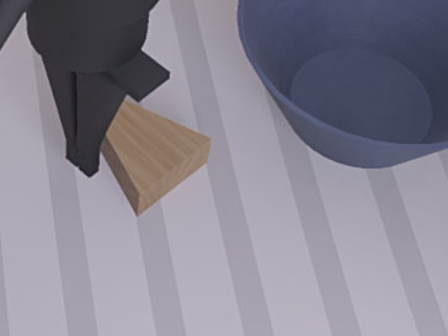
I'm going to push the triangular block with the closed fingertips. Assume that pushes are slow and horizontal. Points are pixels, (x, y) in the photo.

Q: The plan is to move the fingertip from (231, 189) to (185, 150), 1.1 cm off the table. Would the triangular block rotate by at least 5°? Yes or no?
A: Yes
